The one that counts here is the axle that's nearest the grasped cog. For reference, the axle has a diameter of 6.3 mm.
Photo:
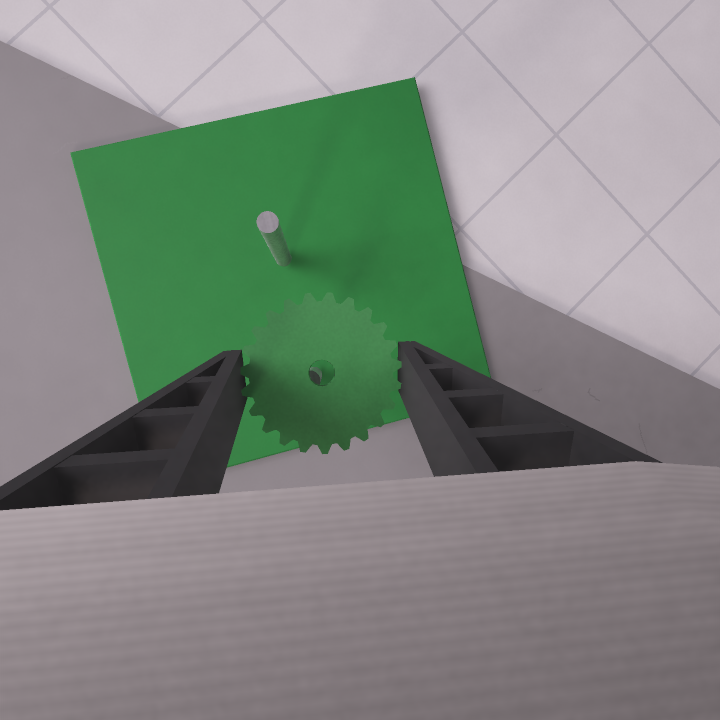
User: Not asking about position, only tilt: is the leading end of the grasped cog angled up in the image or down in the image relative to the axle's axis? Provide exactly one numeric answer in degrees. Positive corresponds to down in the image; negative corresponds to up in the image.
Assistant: 1
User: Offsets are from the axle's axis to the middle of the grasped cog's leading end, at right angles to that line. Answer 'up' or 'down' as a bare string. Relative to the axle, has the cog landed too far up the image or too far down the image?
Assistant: up
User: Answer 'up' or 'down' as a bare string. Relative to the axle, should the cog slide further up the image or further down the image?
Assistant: down
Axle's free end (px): (309, 381)
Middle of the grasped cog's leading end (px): (321, 372)
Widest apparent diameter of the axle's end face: 22 px
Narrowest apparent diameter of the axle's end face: 21 px
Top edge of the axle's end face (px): (309, 370)
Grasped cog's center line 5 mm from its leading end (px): (321, 372)
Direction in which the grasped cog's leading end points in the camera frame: [-0.08, 0.01, 1.00]
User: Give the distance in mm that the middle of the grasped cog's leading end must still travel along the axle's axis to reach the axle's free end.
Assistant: Unclear from nearly end-on: roughly 3 to 18 mm. A side view would help.
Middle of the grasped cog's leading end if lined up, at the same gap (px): (308, 382)
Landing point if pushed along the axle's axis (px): (322, 371)
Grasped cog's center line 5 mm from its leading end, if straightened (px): (321, 373)
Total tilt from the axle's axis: 1 degree
